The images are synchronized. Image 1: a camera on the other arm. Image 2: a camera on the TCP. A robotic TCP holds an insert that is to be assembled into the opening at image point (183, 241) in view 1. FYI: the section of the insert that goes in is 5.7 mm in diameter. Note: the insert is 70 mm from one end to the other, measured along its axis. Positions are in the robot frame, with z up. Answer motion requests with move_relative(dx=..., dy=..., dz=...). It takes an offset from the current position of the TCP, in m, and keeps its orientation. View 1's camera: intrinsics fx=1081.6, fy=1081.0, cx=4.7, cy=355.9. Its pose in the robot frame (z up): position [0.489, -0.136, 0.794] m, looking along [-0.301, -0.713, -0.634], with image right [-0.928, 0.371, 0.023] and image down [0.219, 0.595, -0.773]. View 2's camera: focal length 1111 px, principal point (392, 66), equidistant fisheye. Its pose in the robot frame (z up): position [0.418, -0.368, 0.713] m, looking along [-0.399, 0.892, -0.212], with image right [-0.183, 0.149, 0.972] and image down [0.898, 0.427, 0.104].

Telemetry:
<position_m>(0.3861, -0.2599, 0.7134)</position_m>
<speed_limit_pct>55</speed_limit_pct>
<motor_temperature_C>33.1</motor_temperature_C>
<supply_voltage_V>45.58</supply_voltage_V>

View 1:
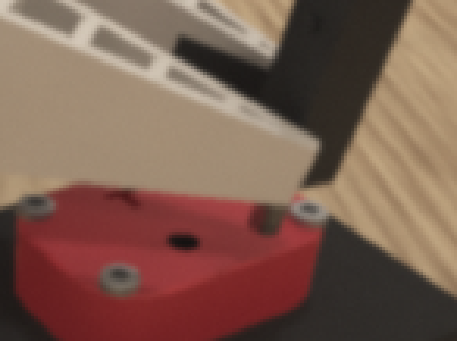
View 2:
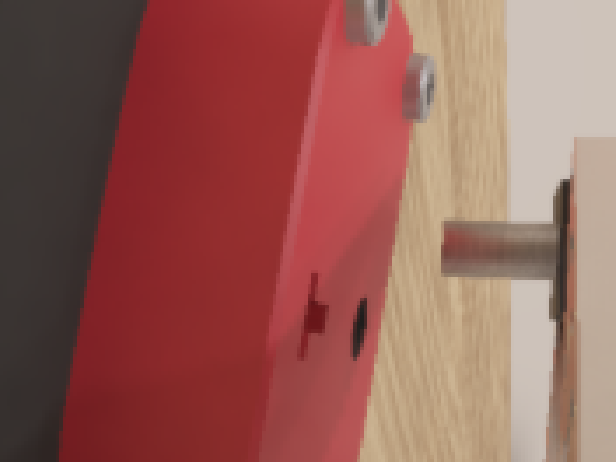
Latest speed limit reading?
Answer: 55%
